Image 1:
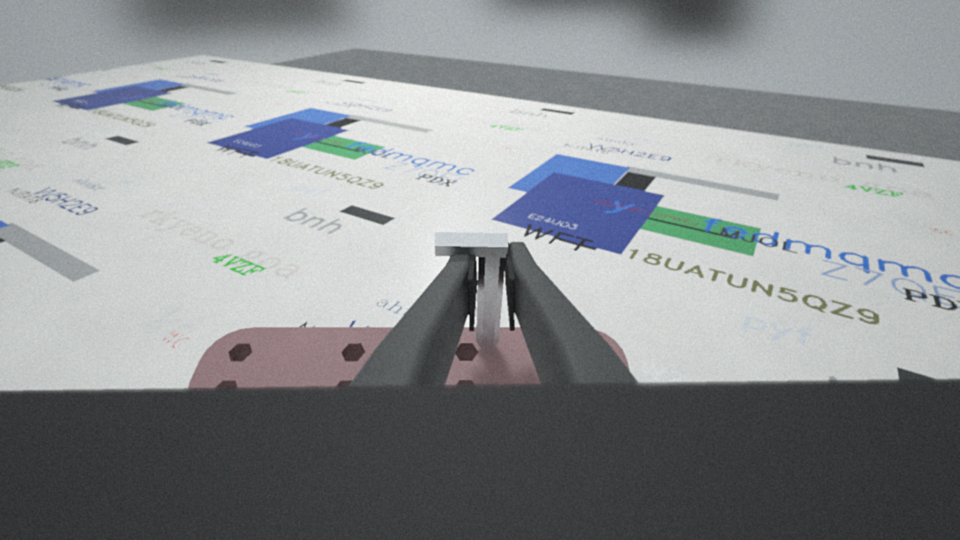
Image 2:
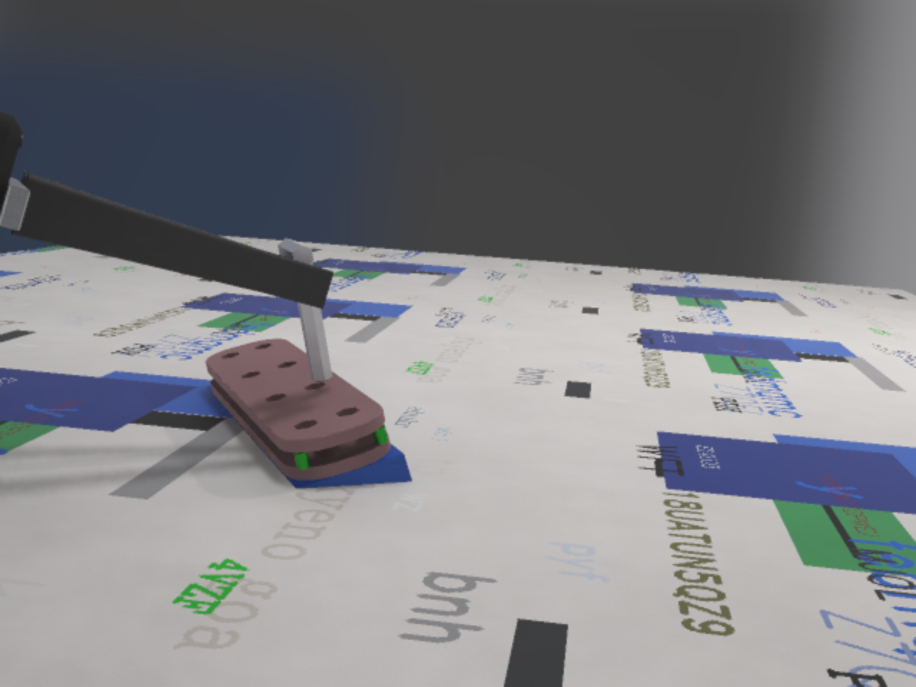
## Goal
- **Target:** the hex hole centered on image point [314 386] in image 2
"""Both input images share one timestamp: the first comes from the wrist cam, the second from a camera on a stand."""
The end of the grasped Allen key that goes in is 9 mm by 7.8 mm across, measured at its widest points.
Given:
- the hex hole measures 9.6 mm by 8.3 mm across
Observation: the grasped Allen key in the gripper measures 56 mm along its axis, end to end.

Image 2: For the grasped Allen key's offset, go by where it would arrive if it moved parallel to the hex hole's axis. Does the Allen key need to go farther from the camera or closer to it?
Farther from the camera, by 7.7 mm.
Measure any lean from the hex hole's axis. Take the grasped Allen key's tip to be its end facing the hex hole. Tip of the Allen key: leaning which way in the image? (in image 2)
Left
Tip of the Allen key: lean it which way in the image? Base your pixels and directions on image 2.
Right
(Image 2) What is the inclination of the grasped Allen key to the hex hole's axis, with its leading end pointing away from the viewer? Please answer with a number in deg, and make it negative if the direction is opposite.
1
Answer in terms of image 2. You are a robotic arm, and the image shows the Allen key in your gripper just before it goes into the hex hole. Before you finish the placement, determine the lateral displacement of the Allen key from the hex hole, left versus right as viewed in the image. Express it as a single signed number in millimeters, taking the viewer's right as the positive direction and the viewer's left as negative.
+3.6 mm
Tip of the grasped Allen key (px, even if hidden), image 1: [487, 341]
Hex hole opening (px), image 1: [466, 352]
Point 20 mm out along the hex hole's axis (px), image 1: [464, 321]
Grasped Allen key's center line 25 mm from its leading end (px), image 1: [489, 299]
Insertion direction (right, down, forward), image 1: [0.00, 0.69, 0.73]
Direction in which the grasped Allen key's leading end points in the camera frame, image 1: [-0.03, 0.71, 0.70]
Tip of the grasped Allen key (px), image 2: [322, 378]
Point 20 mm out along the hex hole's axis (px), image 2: [304, 340]
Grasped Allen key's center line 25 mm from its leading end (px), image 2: [311, 320]
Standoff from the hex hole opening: 4.5 mm
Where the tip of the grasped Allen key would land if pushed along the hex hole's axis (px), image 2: [324, 389]
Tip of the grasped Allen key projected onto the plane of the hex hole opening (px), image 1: [487, 348]
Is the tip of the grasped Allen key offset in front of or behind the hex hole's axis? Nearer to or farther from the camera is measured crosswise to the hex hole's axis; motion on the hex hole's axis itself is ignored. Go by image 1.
Behind
